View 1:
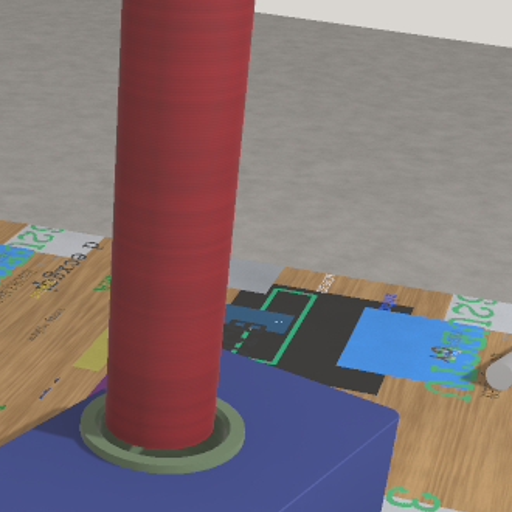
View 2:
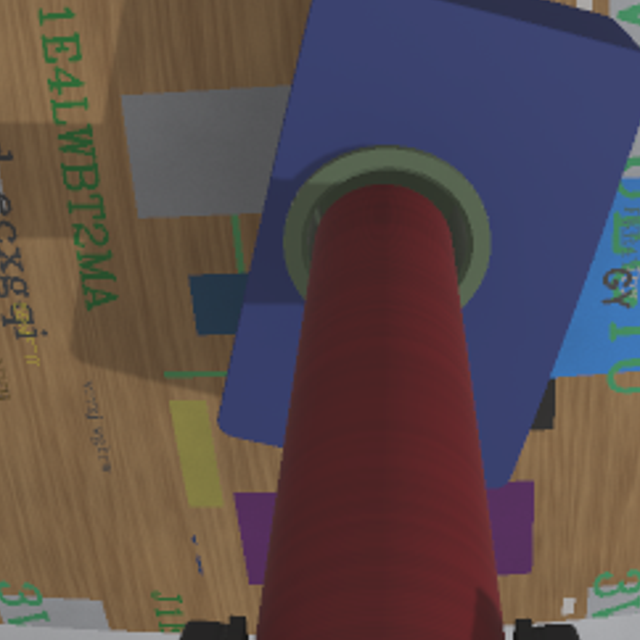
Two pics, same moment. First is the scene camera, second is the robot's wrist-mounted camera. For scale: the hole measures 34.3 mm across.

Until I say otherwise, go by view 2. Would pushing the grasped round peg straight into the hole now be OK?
Yes. It's lined up and straight, so push it straight in.
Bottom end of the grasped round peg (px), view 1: [159, 421]
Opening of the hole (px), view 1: [162, 422]
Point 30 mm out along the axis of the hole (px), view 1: [169, 320]
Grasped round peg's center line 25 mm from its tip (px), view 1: [165, 337]
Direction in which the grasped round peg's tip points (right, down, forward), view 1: [-0.02, 0.84, 0.54]
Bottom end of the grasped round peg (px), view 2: [383, 248]
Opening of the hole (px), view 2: [387, 246]
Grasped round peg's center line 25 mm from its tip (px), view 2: [382, 302]
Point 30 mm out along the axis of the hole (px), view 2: [386, 313]
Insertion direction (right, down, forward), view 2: [0.01, -0.31, 0.95]
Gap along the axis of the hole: 0.2 mm
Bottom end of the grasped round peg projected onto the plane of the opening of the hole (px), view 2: [383, 247]
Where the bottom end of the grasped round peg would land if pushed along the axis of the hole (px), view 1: [159, 422]
